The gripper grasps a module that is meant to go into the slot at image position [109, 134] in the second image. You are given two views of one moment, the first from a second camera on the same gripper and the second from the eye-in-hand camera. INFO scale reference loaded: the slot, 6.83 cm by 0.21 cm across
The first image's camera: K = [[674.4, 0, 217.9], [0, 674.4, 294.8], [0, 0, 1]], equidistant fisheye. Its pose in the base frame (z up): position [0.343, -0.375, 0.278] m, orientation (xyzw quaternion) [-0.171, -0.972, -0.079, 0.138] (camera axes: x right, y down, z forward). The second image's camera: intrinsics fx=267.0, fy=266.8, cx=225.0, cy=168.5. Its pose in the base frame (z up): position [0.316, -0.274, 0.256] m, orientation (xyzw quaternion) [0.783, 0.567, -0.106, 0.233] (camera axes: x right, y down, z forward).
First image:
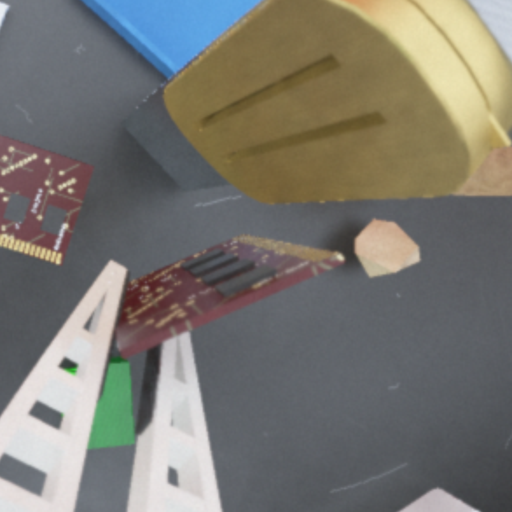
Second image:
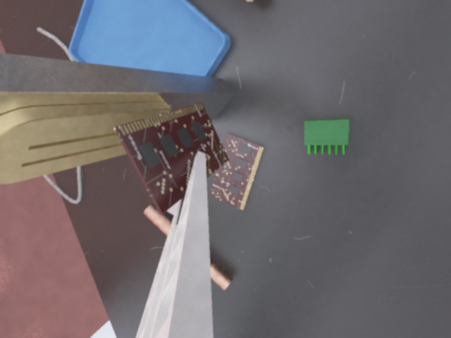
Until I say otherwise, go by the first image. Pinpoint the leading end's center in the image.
(283, 244)
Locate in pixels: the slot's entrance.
(281, 143)
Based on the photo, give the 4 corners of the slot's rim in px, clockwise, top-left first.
(220, 155), (375, 111), (384, 124), (227, 162)
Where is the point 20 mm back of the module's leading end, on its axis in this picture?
(194, 282)
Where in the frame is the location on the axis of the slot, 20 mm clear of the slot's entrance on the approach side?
(202, 222)
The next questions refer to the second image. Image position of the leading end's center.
(167, 112)
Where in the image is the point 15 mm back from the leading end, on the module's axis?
(181, 140)
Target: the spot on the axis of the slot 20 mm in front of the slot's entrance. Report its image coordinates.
(136, 167)
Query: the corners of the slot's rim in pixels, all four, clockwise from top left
(32, 145), (158, 125), (156, 128), (30, 149)
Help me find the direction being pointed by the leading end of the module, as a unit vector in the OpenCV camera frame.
[-0.42, -0.89, -0.16]
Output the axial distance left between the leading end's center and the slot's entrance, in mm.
6.6
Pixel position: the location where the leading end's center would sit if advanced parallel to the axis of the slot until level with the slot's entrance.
(158, 102)
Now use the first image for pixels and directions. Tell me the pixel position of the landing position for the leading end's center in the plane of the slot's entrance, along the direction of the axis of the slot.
(304, 222)
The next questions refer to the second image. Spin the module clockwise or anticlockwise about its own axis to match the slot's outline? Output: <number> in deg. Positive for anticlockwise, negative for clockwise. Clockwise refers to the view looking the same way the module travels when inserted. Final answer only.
-2
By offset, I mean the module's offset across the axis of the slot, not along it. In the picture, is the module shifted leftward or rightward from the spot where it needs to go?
It's shifted rightward.
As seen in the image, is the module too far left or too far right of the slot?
Too far right
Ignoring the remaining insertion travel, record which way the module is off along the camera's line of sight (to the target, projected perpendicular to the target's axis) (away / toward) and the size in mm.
Away, 4.5 mm
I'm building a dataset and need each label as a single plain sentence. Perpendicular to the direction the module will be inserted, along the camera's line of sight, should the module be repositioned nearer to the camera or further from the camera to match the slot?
It should be repositioned nearer to the camera.
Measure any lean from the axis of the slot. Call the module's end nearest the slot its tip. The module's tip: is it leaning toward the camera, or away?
toward
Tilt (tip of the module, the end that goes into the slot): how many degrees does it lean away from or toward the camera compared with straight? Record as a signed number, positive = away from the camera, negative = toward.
-18°
